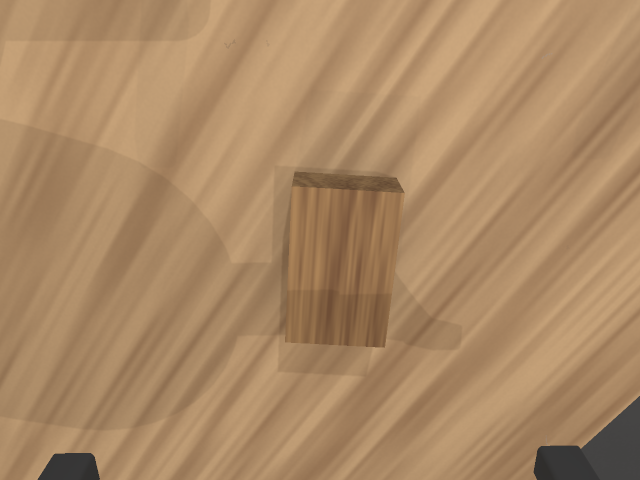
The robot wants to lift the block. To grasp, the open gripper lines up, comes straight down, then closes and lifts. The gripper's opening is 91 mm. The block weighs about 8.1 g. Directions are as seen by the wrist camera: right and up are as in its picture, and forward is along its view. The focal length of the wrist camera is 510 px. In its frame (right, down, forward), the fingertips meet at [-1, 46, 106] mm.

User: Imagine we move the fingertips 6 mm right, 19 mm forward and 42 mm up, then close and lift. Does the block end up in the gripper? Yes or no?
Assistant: Yes

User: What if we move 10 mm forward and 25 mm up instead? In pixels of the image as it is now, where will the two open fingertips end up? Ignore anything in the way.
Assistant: [117, 337] and [515, 330]

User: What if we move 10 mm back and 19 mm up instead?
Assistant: [75, 389] and [556, 382]

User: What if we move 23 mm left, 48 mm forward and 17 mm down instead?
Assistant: [92, 452] and [392, 447]

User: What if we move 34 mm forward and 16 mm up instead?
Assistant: [152, 353] and [482, 347]
